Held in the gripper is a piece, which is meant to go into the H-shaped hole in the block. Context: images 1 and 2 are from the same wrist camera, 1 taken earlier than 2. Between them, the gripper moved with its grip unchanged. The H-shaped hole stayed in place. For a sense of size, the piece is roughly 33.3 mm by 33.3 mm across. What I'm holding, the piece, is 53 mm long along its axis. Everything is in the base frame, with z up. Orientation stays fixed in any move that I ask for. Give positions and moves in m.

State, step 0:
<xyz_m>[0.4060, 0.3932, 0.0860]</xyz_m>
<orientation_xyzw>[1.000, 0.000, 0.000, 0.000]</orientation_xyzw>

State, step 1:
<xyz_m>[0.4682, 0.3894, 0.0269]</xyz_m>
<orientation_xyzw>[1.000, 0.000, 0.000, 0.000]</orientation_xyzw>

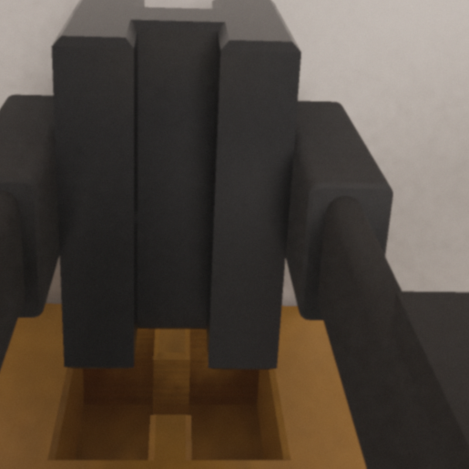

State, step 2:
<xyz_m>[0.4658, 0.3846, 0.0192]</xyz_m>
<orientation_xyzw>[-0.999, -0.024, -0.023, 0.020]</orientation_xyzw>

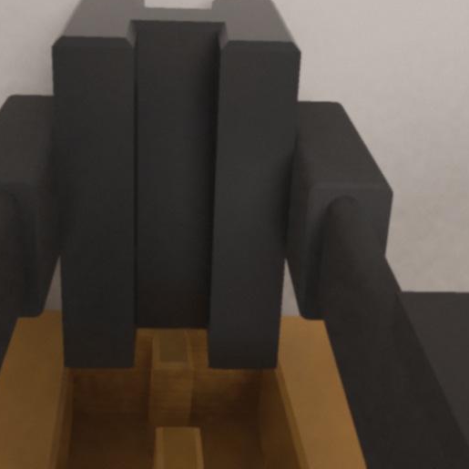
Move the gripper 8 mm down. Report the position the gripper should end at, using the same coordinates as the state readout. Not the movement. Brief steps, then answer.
Now at [0.4658, 0.3846, 0.0192]
Move by [0.0000, 0.0000, -0.0080]
x: 0.4658 + 0.0000 = 0.4658
y: 0.3846 + 0.0000 = 0.3846
z: 0.0192 - 0.0080 = 0.0112
=> [0.4658, 0.3846, 0.0112]
